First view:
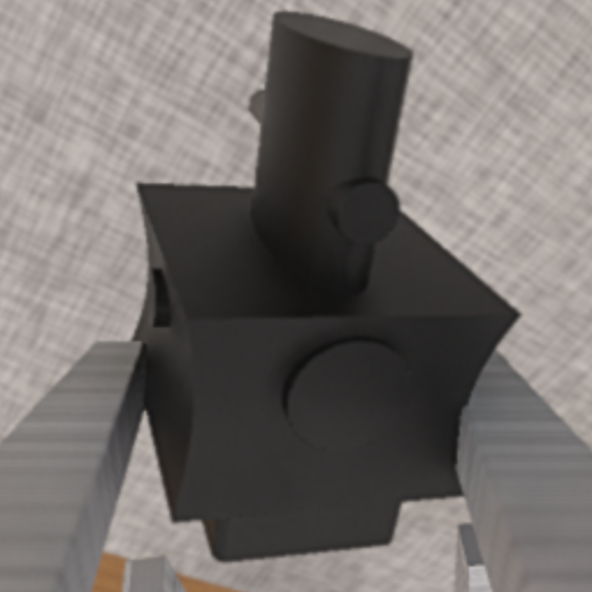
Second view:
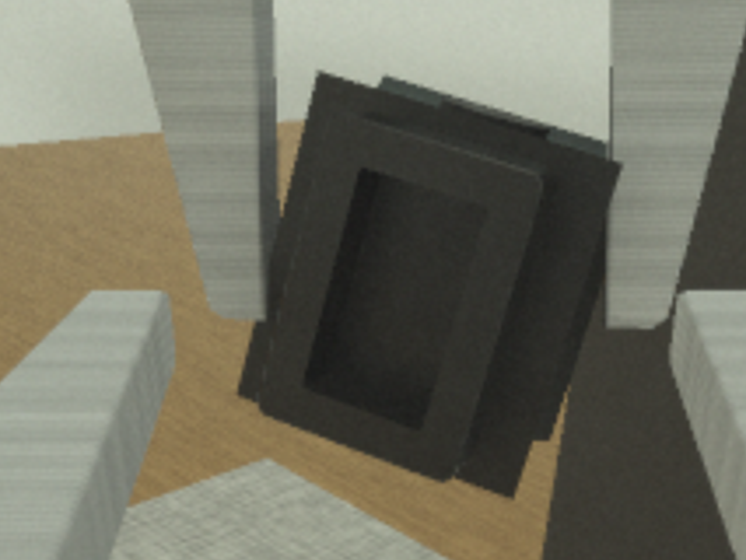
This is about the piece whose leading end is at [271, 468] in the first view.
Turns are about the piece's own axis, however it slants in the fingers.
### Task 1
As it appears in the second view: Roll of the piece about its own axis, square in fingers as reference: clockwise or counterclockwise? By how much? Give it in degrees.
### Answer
Clockwise, 17°
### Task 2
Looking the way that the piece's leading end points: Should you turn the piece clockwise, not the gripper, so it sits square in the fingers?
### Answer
Yes
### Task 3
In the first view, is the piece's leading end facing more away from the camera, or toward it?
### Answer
Away
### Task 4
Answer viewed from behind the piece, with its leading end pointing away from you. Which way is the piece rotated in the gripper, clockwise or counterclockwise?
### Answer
Counterclockwise
